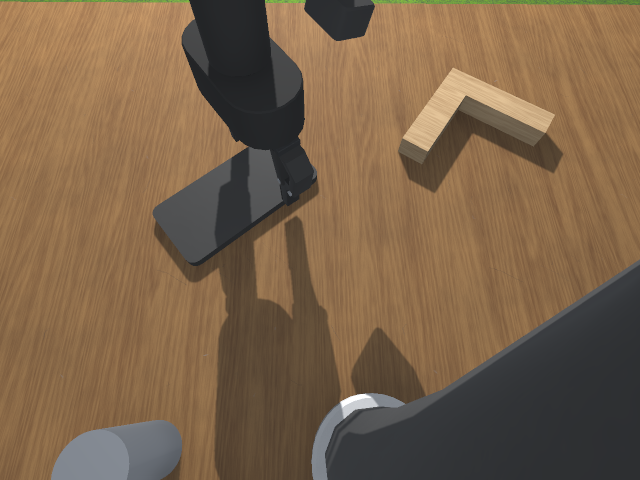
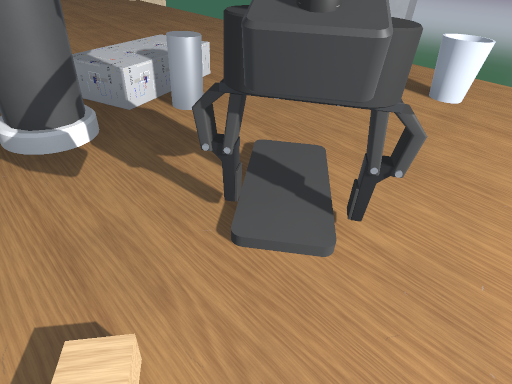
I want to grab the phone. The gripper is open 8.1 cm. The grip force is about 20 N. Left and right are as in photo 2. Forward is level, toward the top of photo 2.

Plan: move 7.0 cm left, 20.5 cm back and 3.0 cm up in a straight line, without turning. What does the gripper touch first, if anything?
Nothing
